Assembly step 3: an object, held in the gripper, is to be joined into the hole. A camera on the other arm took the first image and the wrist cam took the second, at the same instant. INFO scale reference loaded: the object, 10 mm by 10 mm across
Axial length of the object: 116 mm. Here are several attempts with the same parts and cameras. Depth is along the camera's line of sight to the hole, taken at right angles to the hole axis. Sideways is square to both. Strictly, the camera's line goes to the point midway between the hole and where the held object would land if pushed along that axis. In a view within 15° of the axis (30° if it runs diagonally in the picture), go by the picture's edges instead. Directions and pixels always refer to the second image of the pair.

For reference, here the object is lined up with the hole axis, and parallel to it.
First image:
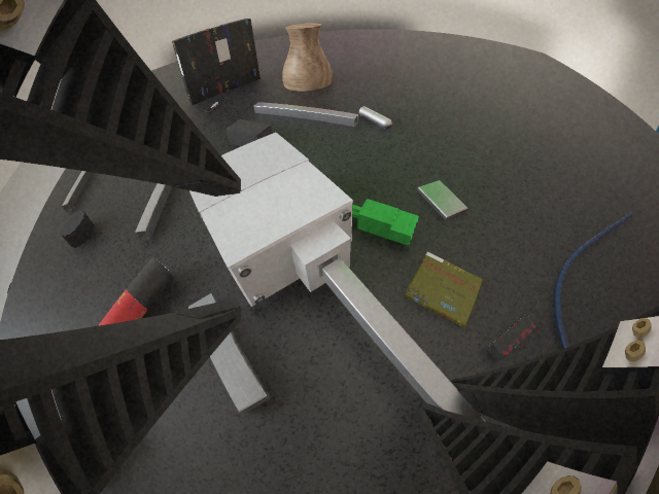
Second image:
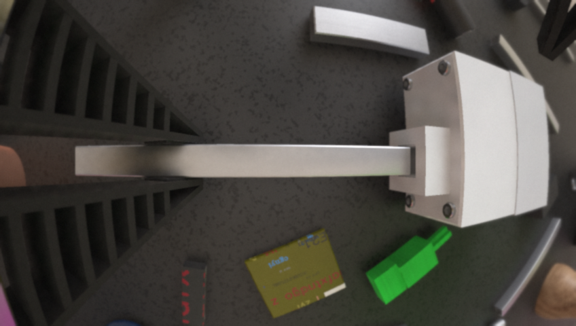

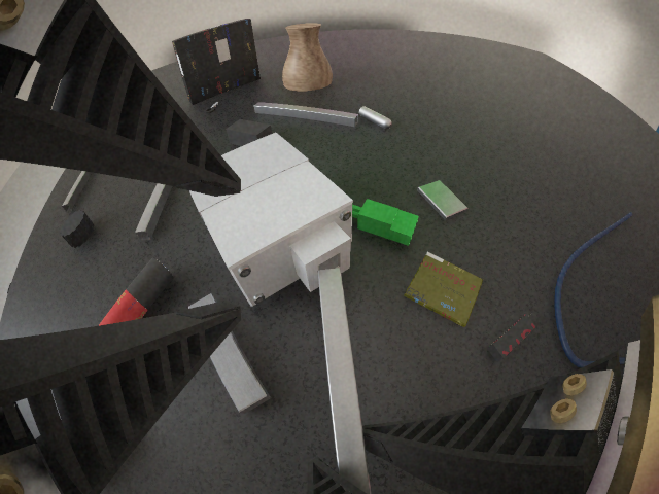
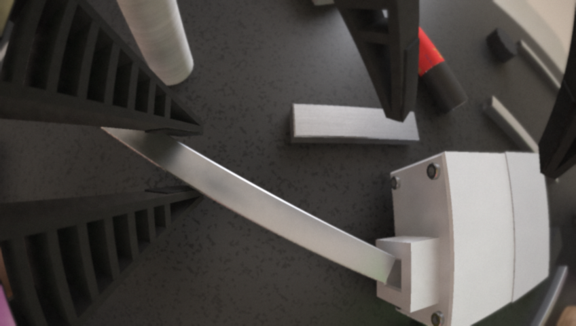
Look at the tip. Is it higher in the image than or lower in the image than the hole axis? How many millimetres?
Higher, 2.6 mm
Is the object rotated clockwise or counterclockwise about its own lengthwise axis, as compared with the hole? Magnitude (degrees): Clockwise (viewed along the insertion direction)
0°
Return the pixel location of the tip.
(383, 268)
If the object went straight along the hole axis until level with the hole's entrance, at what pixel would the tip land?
(391, 266)

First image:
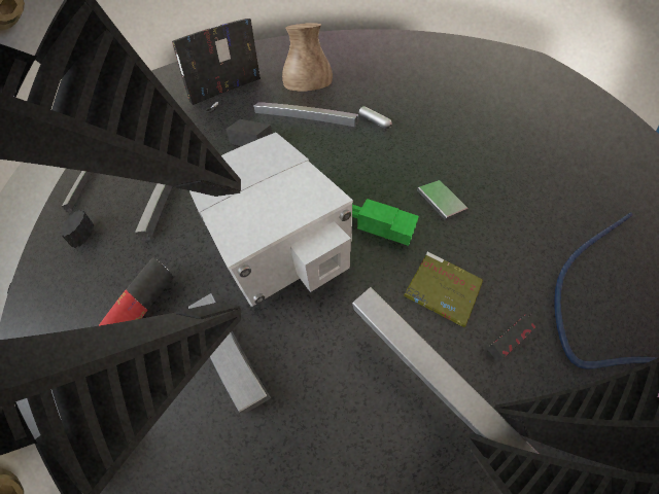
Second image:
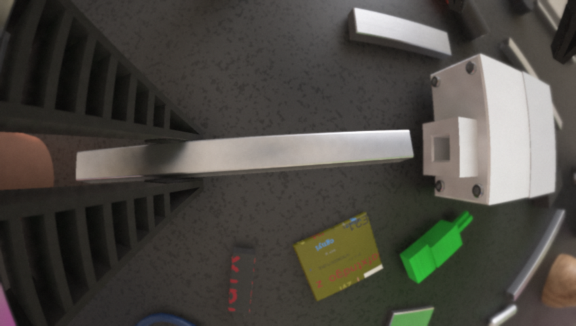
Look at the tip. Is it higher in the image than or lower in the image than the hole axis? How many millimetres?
Higher, 0.2 mm
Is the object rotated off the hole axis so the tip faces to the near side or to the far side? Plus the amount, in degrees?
Near side, 1°
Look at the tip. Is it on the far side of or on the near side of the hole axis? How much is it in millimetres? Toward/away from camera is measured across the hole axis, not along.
Near side, 4.8 mm
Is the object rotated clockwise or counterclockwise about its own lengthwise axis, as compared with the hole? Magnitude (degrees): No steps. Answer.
Counterclockwise, 10°
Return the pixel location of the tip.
(403, 146)
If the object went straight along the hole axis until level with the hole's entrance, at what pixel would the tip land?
(447, 147)

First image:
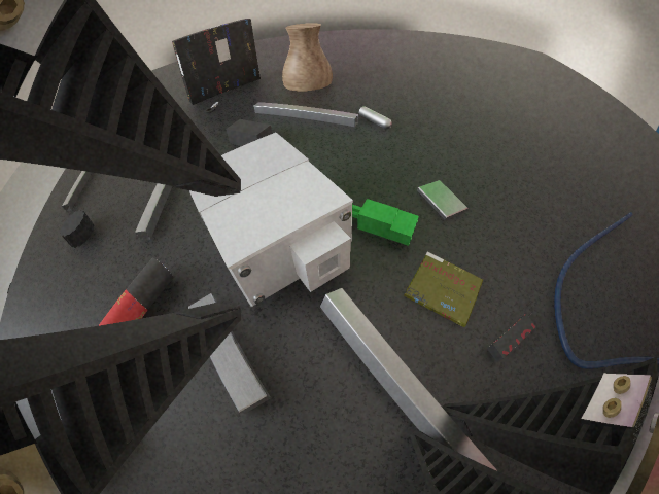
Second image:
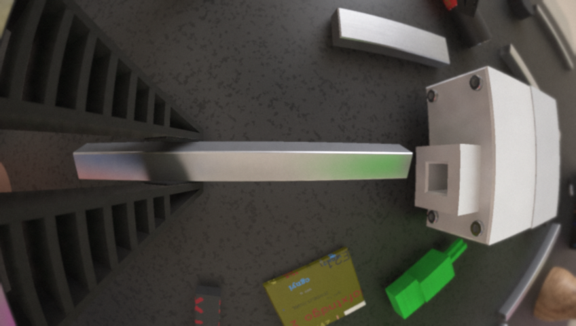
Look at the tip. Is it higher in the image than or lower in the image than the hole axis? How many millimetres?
Higher, 6.6 mm
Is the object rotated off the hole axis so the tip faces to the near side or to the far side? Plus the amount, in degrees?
Near side, 3°
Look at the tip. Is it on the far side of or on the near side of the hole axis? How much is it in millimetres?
Far side, 8.7 mm
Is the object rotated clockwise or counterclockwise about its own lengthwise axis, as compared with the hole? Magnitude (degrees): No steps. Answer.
Clockwise, 22°
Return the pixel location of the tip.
(402, 160)
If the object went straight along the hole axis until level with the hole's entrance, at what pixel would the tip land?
(420, 161)

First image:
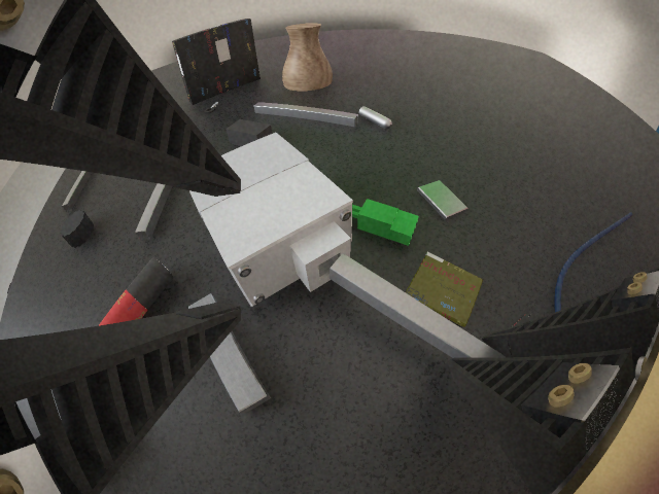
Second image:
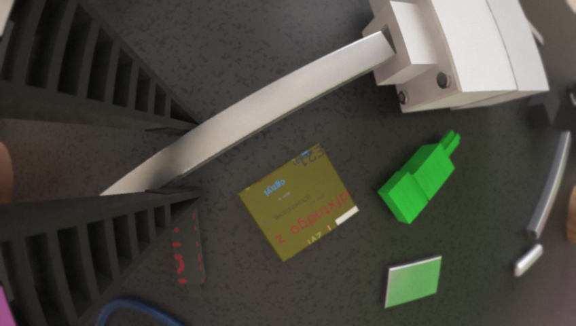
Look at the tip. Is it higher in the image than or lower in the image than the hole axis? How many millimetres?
Lower, 1.0 mm
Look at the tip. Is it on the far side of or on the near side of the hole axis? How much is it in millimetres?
Near side, 2.4 mm
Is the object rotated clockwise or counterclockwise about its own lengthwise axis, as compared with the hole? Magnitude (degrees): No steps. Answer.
Clockwise, 2°
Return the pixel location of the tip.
(382, 47)
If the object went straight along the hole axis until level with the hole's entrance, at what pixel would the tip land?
(387, 47)

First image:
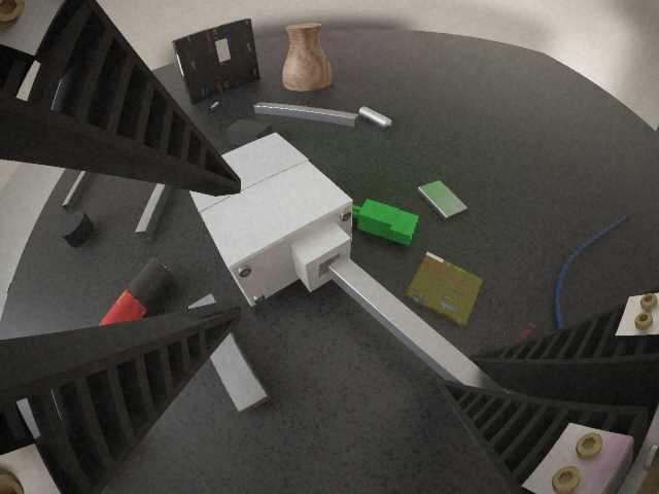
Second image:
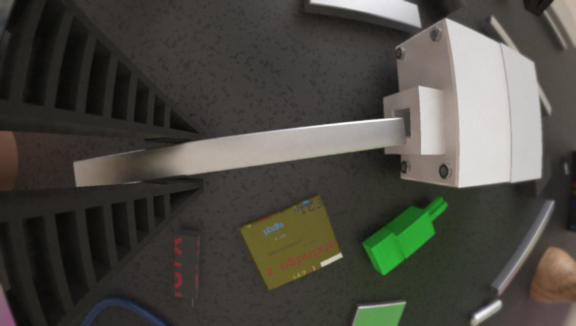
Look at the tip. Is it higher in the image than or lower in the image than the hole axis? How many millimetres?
Lower, 3.6 mm
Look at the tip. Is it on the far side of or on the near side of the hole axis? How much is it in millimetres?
Far side, 0.8 mm
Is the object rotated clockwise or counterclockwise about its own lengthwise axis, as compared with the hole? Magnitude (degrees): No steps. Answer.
Counterclockwise, 2°
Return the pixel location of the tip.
(397, 131)
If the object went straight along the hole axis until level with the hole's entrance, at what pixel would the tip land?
(399, 131)
